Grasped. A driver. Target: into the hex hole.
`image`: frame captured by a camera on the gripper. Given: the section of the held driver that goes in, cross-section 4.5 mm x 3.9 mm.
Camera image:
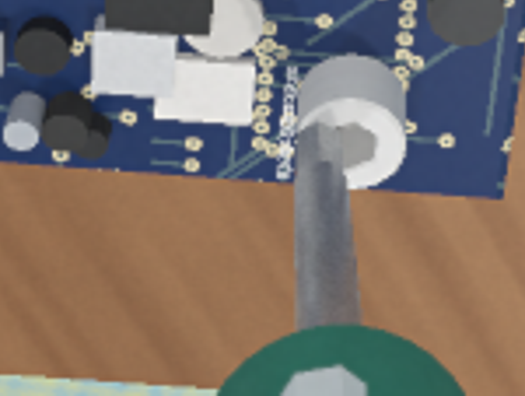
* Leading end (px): (318,145)
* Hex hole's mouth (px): (350,147)
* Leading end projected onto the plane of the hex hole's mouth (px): (318,138)
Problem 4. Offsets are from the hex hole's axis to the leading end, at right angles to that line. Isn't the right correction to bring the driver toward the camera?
No
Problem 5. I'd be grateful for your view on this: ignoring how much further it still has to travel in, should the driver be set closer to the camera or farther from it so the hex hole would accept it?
farther
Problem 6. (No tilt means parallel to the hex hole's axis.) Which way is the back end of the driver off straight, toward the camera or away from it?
Toward the camera, by 21°.
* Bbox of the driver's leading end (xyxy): [295, 120, 340, 169]
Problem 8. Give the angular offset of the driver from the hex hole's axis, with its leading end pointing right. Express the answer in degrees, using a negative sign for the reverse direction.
-3
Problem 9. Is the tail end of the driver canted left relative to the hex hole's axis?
No
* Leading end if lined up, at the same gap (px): (350,153)
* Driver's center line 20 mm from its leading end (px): (324,237)
